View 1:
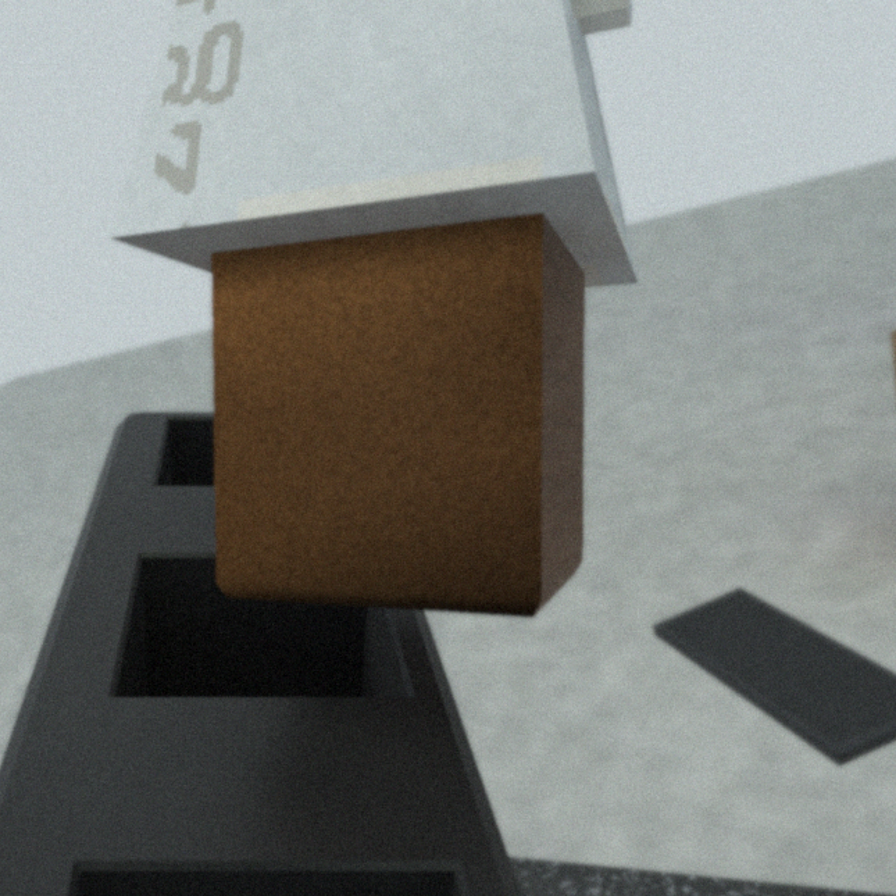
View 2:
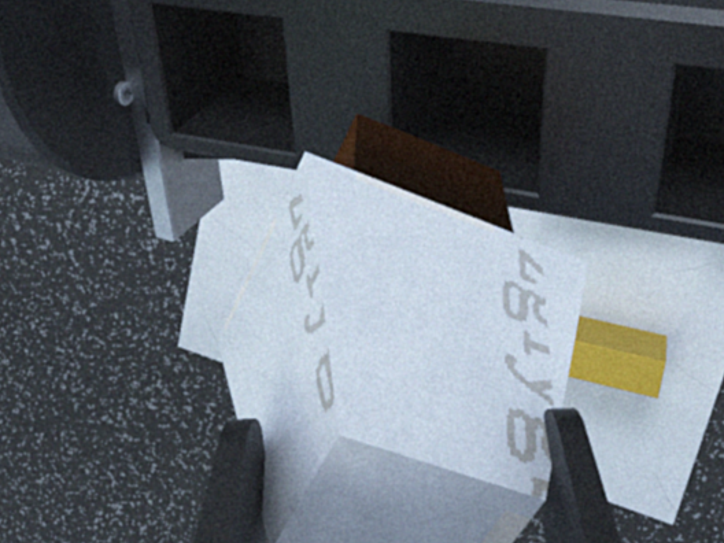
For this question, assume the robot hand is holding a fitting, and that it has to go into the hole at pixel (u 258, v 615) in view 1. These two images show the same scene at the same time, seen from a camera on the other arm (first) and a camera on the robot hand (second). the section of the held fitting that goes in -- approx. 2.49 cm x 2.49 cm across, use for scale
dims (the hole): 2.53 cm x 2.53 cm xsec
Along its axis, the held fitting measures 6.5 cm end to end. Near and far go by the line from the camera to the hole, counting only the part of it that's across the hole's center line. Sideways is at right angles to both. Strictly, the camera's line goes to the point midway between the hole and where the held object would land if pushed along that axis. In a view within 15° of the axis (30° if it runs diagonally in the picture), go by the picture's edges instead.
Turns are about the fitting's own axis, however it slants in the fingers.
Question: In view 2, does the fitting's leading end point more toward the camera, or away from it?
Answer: away
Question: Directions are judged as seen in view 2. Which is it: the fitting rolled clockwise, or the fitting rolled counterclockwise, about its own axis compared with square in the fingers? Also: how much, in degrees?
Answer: 26 degrees clockwise
